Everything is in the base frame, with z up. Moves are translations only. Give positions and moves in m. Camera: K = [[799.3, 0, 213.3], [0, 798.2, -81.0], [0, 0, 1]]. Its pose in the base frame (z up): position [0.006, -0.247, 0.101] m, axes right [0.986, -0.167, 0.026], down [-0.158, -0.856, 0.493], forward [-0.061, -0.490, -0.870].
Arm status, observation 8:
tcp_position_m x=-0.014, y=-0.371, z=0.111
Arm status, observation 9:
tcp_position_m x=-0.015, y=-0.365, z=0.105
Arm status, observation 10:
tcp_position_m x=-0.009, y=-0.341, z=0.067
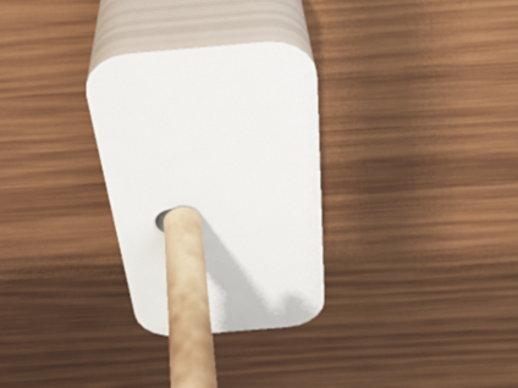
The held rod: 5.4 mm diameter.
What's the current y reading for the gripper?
-0.341
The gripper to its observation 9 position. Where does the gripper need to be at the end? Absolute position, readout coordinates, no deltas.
x=-0.015, y=-0.365, z=0.105
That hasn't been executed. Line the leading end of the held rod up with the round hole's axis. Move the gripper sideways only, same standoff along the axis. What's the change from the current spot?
x=-0.001, y=-0.001, z=0.000
